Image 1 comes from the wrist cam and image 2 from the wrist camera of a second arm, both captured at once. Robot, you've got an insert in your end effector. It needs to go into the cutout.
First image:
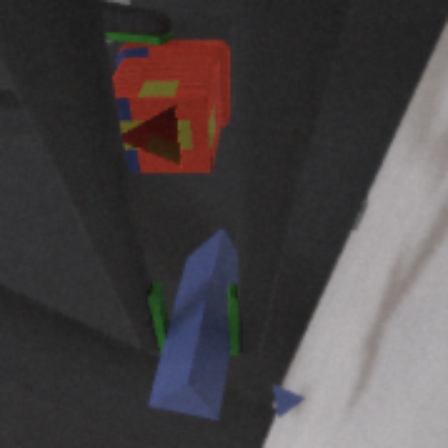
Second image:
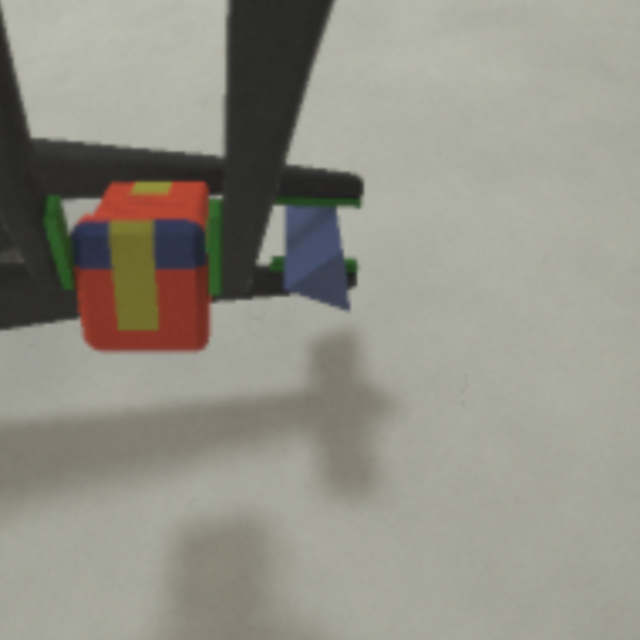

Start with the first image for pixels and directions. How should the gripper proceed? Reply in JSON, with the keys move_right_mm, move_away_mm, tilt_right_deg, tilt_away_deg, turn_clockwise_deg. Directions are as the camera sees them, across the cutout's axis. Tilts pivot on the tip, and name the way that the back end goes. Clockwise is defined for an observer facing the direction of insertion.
{"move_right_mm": -17.0, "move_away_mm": -27.0, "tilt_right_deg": 4, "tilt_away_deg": -1, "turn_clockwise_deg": 20}
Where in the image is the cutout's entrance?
[157, 137]
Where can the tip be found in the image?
[218, 252]
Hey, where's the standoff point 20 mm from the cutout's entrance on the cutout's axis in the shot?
[135, 206]
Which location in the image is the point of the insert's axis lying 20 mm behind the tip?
[202, 323]
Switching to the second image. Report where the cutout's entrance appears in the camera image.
[160, 233]
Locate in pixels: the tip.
[326, 285]
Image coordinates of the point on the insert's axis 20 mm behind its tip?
[321, 236]
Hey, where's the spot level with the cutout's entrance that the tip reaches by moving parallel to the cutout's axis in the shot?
[326, 286]
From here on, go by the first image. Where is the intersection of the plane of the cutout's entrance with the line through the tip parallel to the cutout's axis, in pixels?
[219, 249]
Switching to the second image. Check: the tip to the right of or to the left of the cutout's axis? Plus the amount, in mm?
31.0 mm right
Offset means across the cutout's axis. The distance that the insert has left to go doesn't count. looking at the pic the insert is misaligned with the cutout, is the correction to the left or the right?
to the left
